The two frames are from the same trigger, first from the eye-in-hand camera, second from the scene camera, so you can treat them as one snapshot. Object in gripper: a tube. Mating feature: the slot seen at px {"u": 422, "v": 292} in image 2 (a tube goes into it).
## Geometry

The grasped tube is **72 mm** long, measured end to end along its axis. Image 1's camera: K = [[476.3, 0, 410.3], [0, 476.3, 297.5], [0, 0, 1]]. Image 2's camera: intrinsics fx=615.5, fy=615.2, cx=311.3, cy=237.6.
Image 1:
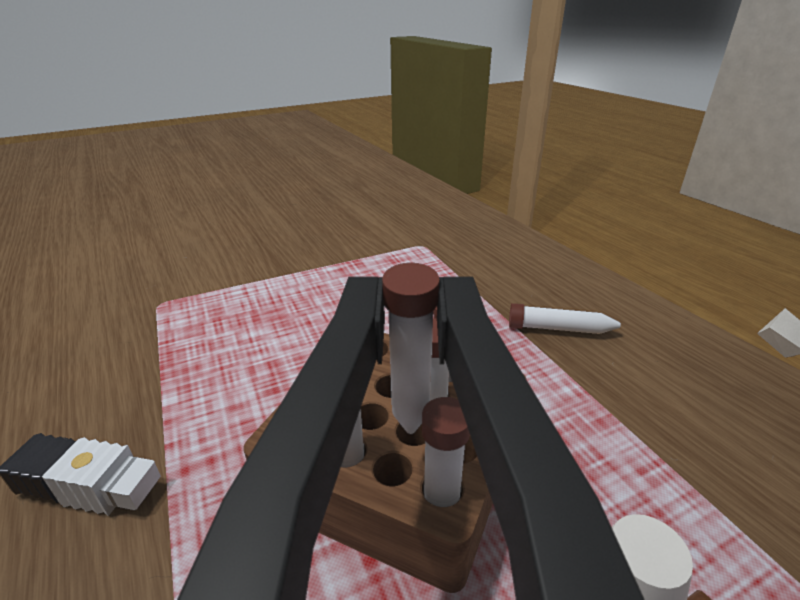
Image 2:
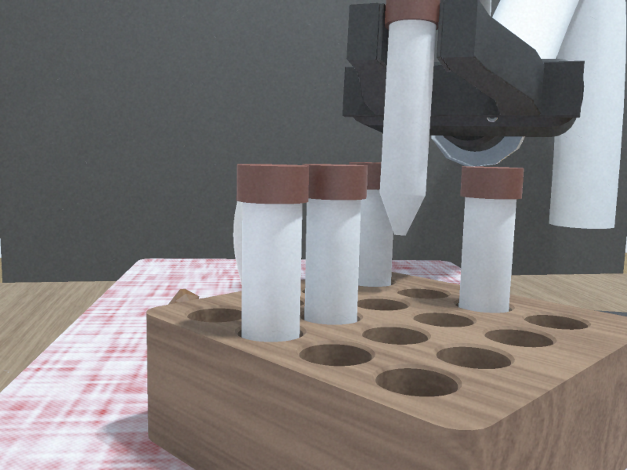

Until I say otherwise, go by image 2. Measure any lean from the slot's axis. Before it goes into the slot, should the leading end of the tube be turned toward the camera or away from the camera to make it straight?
away
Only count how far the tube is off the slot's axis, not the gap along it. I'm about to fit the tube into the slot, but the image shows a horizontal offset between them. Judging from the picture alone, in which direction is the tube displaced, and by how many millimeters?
Left, 7.9 mm.
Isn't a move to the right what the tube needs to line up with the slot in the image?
Yes
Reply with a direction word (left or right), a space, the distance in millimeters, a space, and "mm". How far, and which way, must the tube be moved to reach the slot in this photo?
right 7.9 mm
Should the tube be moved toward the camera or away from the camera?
away from the camera
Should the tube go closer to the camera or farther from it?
Farther
